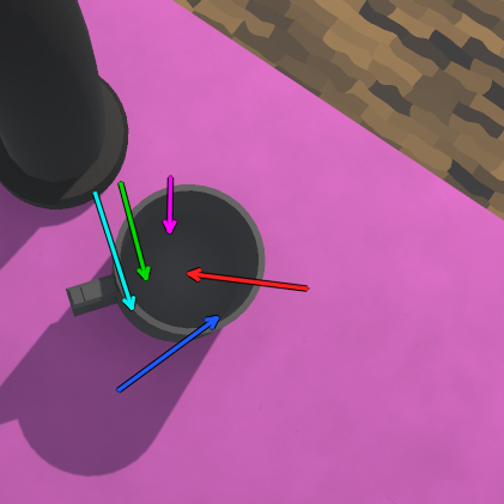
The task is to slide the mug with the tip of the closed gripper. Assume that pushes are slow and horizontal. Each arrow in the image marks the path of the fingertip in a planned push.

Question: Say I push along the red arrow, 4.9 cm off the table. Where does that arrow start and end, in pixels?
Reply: From (306, 288) to (189, 273)

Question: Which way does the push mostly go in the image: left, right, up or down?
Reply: left

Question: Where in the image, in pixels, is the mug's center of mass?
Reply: (171, 272)

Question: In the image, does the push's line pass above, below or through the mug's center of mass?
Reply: Through it

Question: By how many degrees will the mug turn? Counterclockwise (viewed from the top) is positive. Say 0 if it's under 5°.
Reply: 0
